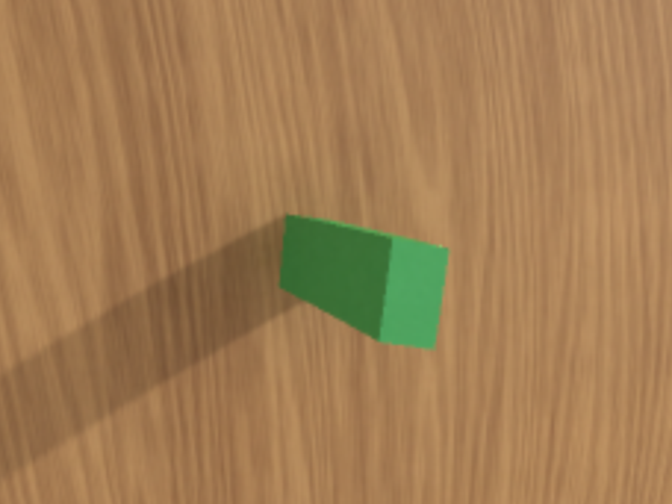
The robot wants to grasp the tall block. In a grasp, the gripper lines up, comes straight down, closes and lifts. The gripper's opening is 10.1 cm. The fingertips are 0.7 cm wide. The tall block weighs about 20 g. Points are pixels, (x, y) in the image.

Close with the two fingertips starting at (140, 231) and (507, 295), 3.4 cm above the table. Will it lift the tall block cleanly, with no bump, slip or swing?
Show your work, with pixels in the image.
Way in: clear.
The fingers overlap it by 4.3 cm from their tips.
Width at the pads: 1.3 cm
Once gripped, the pads press on it head-on.
Weight: about 20 g
Center of mass: (350, 270), 0.2 cm horizontally from the middle of where it's gripped
The pads can hold that.
Answer: Yes
